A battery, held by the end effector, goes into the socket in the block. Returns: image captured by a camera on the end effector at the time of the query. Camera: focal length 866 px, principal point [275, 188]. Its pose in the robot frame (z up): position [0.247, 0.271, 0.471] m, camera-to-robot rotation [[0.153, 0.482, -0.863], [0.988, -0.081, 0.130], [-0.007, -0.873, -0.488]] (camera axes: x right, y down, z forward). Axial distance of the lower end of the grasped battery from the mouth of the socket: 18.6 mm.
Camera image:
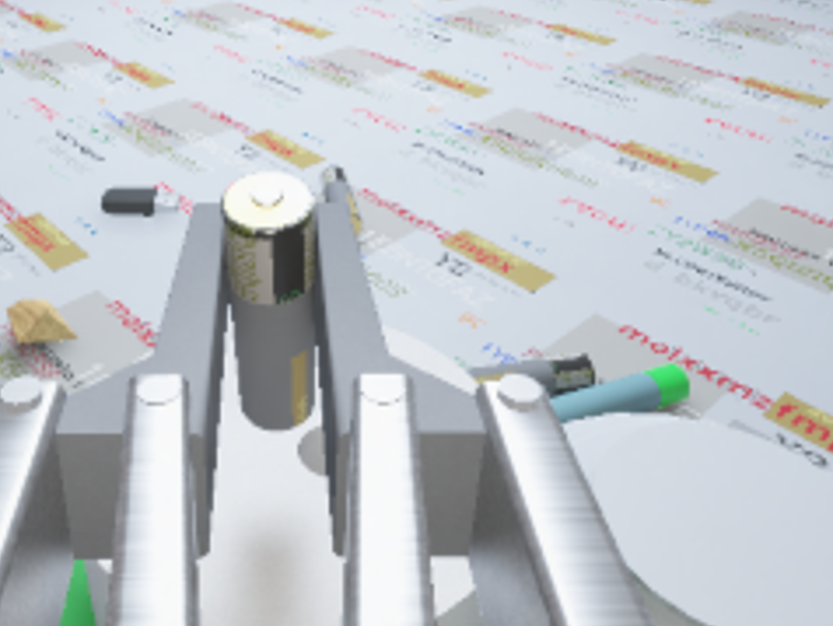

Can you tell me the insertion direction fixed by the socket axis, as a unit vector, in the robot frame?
[0.00, 0.00, -1.00]
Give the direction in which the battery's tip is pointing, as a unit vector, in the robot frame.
[-0.17, 0.05, -0.98]
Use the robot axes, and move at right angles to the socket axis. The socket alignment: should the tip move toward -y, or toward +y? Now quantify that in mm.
12.1 mm +y
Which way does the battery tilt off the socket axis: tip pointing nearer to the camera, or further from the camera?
further
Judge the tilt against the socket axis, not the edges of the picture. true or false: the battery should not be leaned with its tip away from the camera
true
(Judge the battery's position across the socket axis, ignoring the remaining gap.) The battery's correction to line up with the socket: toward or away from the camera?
Away
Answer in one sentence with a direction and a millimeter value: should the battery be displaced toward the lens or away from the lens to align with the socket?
It should be displaced 5.9 mm away from the lens.
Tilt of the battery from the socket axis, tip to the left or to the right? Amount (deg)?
1° right
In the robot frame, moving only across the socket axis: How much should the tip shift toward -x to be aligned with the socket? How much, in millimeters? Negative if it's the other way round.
3.6
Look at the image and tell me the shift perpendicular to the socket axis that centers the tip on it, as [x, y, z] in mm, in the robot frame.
[-3.6, 12.1, 0.0]
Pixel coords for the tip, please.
[277, 400]
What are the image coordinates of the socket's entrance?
[334, 450]
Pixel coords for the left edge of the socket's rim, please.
[297, 449]
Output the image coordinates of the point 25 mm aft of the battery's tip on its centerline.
[272, 310]
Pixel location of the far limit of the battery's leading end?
[278, 370]
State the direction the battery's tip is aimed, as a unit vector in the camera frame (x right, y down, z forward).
[0.03, 0.77, 0.64]
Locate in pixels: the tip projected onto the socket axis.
[336, 381]
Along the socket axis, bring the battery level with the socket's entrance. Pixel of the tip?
[278, 471]
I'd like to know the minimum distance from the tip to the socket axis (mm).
12.7
